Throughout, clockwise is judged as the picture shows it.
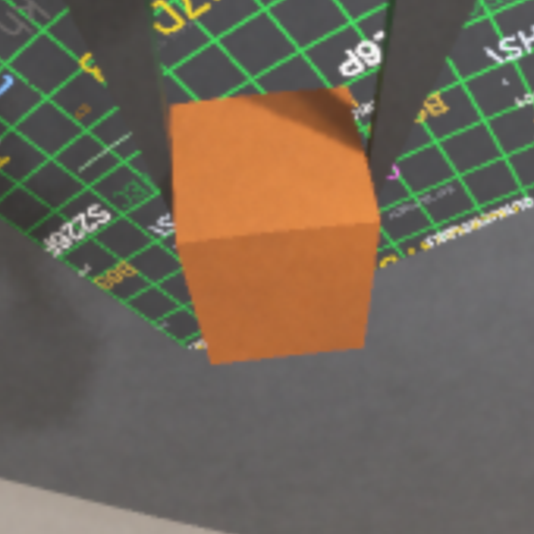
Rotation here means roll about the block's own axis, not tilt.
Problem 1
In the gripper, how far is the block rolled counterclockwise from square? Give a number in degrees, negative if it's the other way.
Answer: +6
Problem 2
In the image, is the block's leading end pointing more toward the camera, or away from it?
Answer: away
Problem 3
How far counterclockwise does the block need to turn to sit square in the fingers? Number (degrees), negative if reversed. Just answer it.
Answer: -6
